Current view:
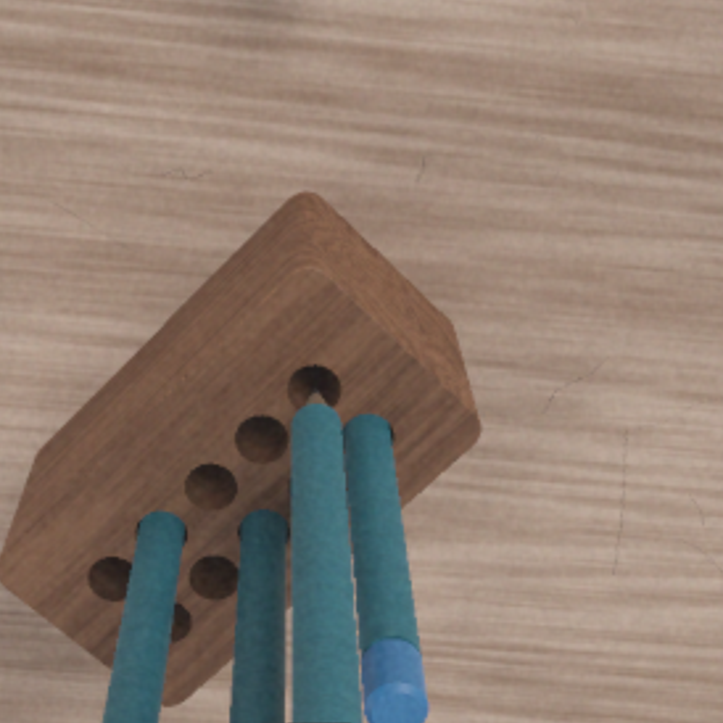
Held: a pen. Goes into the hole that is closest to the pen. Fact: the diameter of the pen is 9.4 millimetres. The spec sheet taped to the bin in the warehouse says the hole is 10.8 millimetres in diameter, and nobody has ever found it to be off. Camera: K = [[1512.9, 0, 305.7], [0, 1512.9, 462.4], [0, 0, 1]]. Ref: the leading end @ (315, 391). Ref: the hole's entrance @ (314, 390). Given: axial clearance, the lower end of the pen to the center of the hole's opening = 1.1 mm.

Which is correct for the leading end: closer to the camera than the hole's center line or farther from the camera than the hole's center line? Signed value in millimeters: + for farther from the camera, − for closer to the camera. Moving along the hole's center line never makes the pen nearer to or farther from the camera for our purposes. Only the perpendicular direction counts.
-0.1
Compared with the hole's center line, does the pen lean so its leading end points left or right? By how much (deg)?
0°
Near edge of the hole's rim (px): (313, 364)
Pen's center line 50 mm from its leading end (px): (319, 508)
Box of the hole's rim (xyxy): [286, 364, 341, 415]
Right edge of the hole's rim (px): (341, 389)
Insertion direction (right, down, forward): [-0.01, -0.43, 0.90]
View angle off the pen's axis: 23°
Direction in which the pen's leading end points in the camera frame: [-0.01, -0.43, 0.90]
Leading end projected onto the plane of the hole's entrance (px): (315, 389)
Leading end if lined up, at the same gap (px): (314, 392)
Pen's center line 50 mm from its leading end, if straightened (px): (319, 509)
